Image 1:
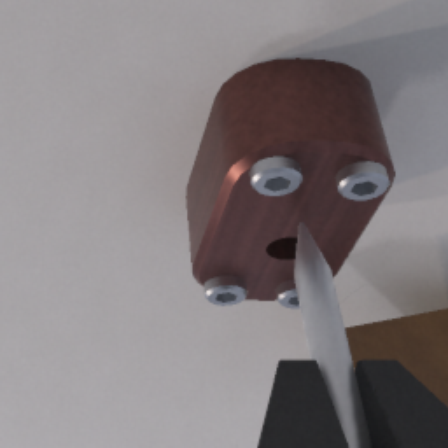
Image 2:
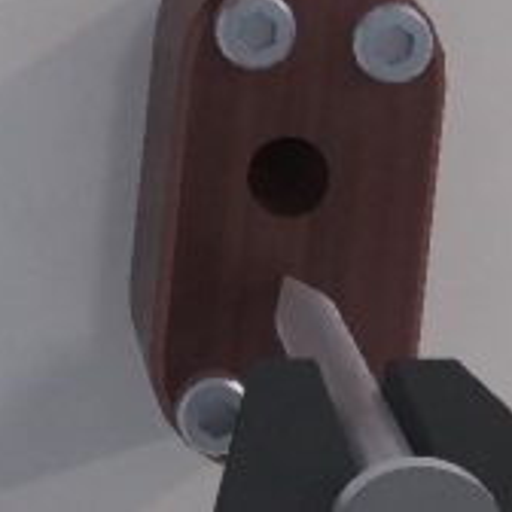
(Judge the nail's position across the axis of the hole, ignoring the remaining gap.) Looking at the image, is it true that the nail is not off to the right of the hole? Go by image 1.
No
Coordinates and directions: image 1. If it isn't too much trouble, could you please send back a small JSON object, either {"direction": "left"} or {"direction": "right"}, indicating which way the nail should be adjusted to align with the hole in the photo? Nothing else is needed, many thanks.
{"direction": "left"}
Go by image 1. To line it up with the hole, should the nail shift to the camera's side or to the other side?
the other side
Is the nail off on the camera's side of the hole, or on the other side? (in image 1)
the camera's side
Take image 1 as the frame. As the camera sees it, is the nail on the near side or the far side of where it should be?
the near side
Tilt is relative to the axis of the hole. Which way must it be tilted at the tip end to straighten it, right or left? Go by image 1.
right
